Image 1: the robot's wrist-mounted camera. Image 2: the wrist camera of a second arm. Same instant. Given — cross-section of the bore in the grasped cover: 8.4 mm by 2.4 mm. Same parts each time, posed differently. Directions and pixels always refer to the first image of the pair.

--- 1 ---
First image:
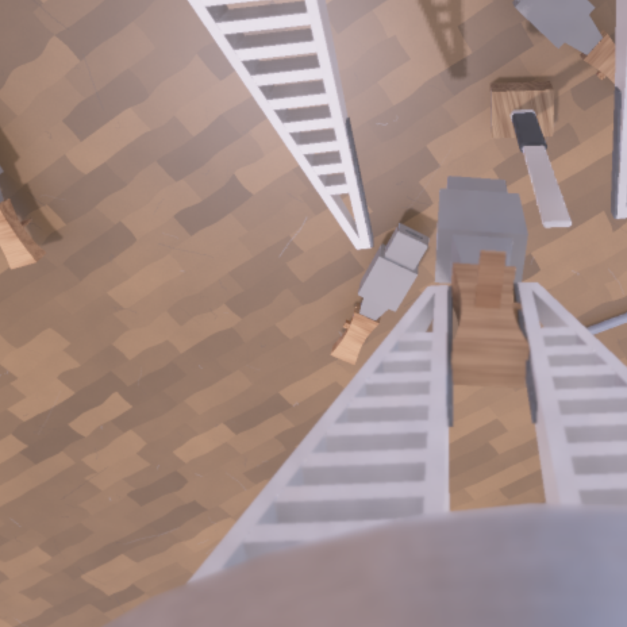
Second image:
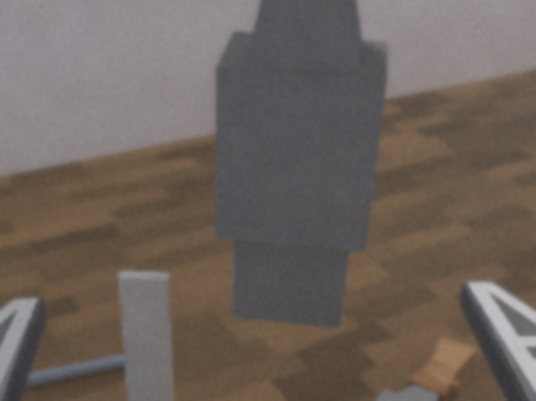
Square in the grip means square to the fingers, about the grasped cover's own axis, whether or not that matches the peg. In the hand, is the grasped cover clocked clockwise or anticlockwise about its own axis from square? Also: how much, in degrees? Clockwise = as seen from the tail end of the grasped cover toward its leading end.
6 degrees clockwise
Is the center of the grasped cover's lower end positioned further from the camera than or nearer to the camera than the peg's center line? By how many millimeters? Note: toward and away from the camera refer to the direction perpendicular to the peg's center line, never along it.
15.1 mm nearer
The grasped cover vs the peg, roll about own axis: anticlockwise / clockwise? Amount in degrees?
6 degrees clockwise
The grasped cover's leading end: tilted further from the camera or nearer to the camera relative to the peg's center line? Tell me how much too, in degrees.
0 degrees
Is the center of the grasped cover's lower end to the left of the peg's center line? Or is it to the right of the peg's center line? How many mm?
19.6 mm left
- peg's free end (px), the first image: (557, 224)
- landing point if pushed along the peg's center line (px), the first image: (475, 189)
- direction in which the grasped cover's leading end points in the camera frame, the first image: [-0.03, -0.51, 0.86]
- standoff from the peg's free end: 2.8 mm

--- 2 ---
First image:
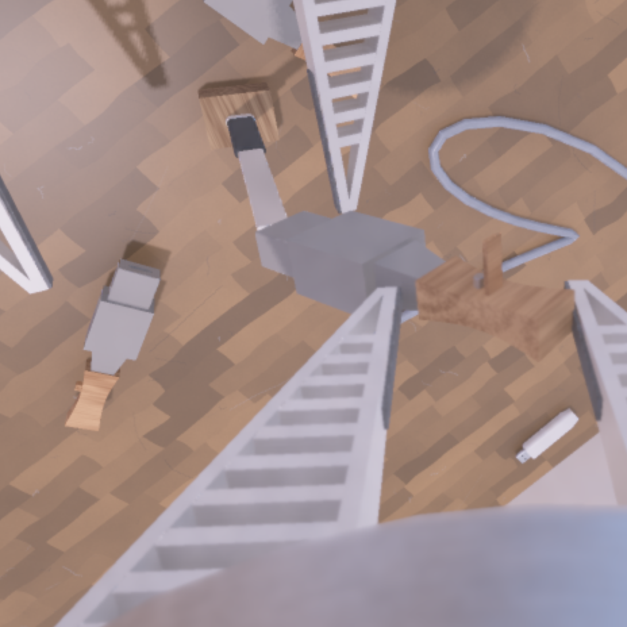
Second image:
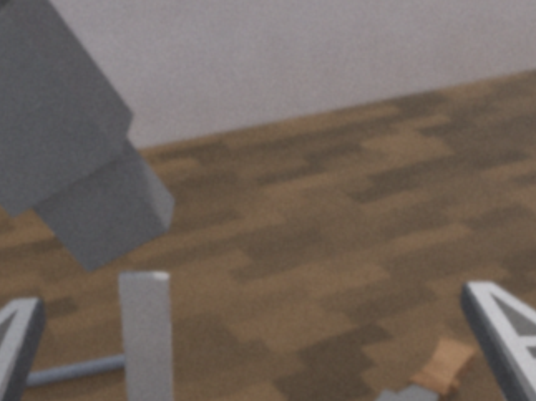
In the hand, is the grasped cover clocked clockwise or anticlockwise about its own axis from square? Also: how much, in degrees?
2 degrees anticlockwise
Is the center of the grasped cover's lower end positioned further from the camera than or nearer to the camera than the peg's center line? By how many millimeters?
0.3 mm further
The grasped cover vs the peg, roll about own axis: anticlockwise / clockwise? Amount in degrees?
0 degrees
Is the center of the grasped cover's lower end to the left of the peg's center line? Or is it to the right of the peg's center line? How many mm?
1.4 mm right
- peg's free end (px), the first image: (274, 228)
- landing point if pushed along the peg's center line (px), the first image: (279, 227)
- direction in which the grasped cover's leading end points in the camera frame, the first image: [-0.81, -0.25, 0.53]
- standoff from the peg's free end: 6.4 mm

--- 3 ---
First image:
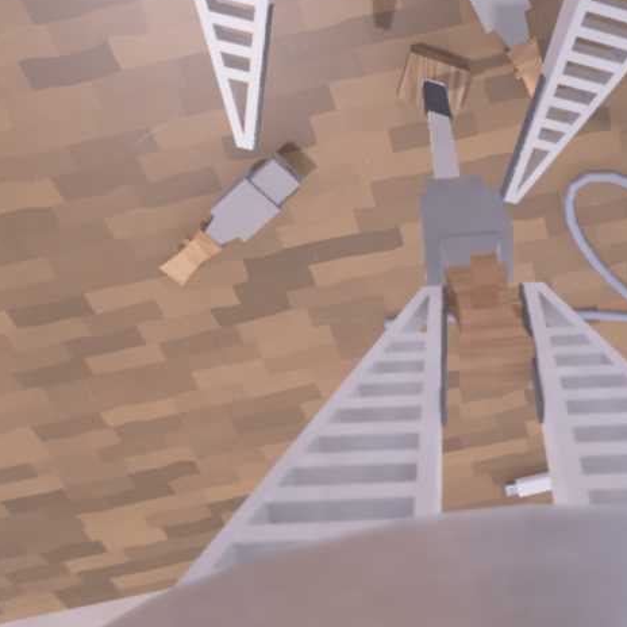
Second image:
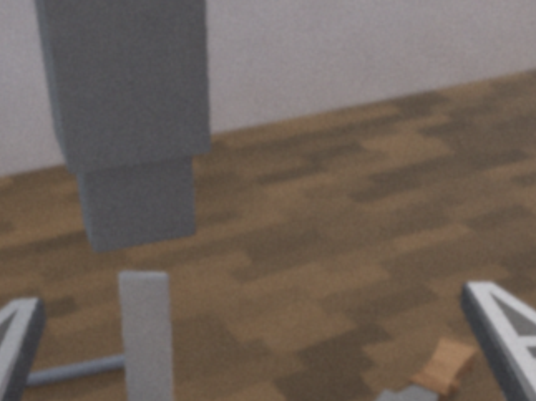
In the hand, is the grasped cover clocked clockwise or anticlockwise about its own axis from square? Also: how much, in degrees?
0 degrees
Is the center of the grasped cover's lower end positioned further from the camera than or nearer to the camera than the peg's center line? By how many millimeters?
1.7 mm nearer
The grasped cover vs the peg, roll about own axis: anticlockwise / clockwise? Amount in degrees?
21 degrees anticlockwise
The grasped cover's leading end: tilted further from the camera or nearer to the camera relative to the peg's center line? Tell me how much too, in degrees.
0 degrees
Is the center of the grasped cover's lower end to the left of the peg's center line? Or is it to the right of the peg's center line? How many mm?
0.8 mm right
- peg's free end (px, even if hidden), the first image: (449, 186)
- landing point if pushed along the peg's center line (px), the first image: (451, 180)
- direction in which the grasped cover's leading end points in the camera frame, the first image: [-0.12, -0.51, 0.85]
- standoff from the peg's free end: 8.9 mm

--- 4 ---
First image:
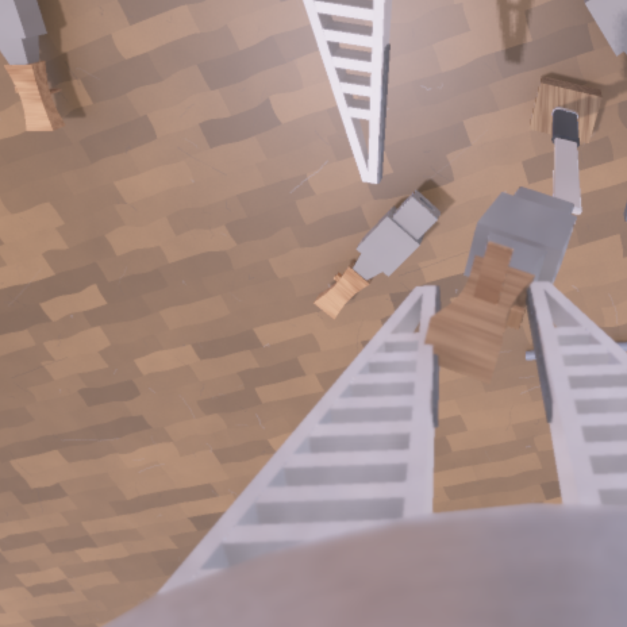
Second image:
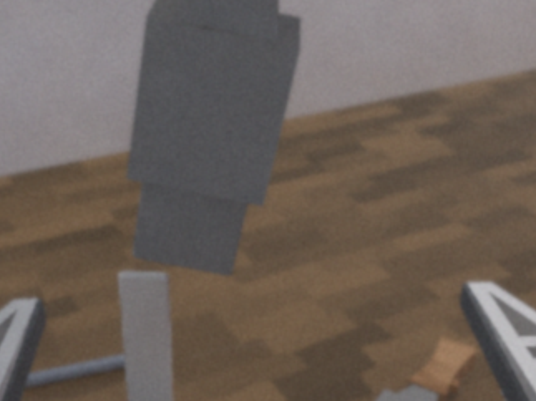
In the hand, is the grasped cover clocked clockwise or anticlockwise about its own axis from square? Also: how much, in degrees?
15 degrees clockwise
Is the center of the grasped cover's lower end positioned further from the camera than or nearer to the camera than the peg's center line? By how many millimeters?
1.3 mm nearer
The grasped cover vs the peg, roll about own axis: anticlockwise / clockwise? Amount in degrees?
1 degree clockwise
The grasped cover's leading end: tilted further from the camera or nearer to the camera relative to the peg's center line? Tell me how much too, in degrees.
3 degrees further
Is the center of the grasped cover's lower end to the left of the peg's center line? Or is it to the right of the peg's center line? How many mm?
6.4 mm left
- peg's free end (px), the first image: (567, 209)
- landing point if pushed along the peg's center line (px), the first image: (542, 204)
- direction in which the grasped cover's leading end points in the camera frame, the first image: [0.27, -0.42, 0.86]
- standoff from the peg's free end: 4.0 mm
